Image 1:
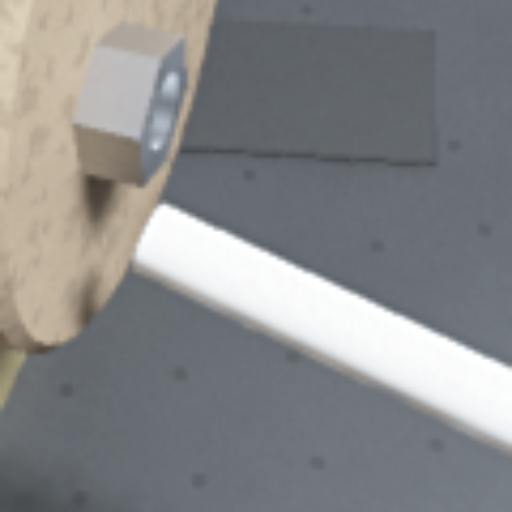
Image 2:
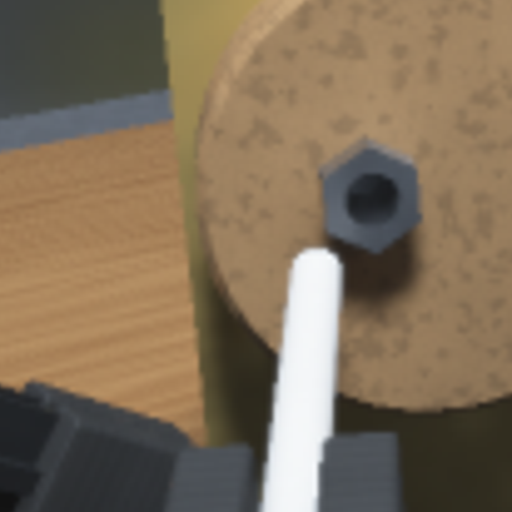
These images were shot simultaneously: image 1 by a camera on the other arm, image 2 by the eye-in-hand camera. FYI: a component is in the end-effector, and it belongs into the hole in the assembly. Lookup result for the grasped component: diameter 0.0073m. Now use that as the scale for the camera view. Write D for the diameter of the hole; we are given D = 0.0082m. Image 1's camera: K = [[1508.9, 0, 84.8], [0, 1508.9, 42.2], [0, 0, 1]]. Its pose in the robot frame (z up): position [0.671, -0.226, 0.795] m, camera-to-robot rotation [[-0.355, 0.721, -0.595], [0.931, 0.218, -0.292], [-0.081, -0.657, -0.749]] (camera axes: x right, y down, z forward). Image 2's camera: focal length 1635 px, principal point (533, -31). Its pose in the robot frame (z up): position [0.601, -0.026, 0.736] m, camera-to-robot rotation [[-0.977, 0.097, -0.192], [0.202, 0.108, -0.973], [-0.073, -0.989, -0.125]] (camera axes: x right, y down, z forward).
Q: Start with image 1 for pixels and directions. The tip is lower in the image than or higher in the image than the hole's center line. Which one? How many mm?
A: 13 mm lower

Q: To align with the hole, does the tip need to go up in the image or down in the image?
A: Up

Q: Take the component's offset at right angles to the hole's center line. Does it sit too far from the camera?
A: Yes.

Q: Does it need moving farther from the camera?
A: No.

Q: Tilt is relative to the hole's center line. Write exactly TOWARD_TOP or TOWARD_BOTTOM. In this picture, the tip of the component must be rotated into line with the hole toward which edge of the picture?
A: TOWARD_BOTTOM

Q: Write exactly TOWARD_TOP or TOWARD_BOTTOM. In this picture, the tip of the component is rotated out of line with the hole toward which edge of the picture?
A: TOWARD_TOP
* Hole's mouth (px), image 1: (164, 111)
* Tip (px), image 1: (148, 237)
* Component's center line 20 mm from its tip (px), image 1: (328, 324)
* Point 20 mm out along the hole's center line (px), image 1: (357, 158)
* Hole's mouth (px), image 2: (372, 200)
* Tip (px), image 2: (316, 272)
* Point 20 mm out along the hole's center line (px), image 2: (388, 236)
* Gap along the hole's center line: 1 mm
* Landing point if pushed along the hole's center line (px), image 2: (316, 270)
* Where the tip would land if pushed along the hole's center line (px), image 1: (139, 235)

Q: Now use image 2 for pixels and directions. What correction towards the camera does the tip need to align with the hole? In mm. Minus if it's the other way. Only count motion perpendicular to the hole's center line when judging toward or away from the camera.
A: 7
